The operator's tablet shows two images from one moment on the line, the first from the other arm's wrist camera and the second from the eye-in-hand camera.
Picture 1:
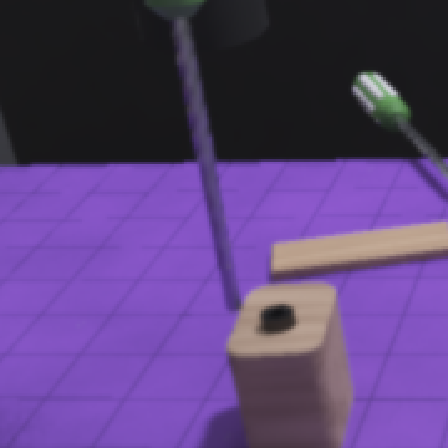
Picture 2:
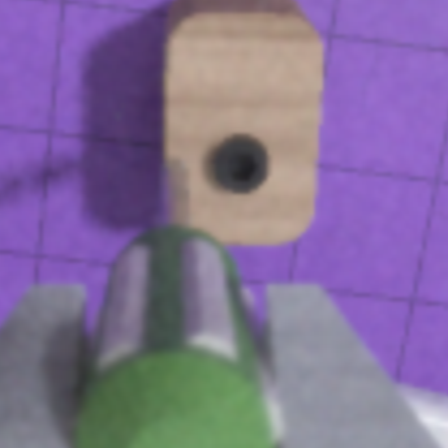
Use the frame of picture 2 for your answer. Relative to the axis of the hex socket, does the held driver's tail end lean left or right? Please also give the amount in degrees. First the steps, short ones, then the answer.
Tip at (173, 167)
50 mm back along its center line: (173, 250)
If it were straight, that would be at (172, 303)
The difference has a component of 1.8 px right
At about 10.54 px/mm, that's 1.8 / 10.54 = 0.2 mm
Its tail end leans asin(0.2 / 50) = 0° that way
=> 0 degrees
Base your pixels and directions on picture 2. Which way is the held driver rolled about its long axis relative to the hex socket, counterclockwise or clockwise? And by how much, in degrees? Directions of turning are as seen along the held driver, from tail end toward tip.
Hard to tell from this view: probably between 32 degrees clockwise and 6 degrees counterclockwise. A closer look or another angle would help.
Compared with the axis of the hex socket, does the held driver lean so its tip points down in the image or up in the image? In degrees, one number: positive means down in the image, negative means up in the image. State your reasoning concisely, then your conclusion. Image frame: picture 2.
Tip at (173, 167)
50 mm back along its center line: (173, 250)
If it were straight, that would be at (172, 303)
The difference has a component of 51.5 px up in the image
At about 9.92 px/mm, that's 51.5 / 9.92 = 5.2 mm
Its tail end leans asin(5.2 / 50) = 6° that way, so its tip points down in the image
=> +6
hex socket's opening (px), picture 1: (276, 312)
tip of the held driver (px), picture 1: (234, 309)
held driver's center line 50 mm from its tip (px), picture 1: (190, 80)
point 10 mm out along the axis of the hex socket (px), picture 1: (268, 271)
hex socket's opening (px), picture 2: (241, 166)
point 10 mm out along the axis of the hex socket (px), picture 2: (245, 187)
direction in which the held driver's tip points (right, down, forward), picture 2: [0.00, -0.24, 0.97]
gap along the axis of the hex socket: 1.3 mm
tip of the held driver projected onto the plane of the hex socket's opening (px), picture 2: (173, 165)
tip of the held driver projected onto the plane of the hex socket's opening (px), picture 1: (235, 314)
